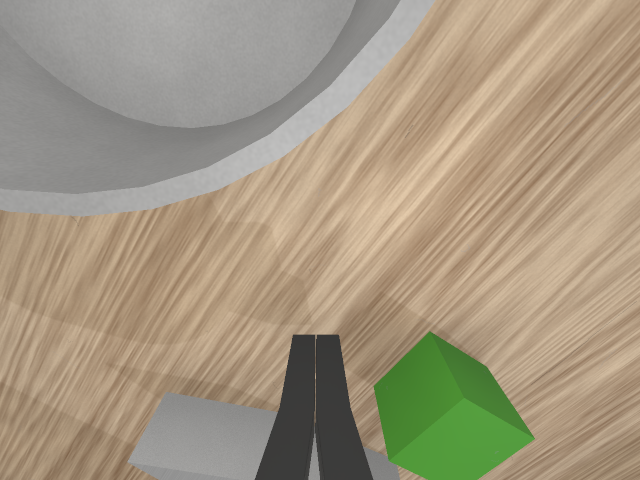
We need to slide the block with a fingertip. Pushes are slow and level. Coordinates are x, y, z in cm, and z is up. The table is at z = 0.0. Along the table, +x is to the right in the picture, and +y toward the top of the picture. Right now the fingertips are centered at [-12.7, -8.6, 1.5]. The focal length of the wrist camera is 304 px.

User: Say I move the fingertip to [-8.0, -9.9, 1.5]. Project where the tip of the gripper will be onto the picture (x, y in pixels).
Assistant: [445, 378]

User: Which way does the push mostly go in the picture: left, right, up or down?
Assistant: right

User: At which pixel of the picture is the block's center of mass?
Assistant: [443, 408]

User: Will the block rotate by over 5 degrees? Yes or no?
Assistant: Yes
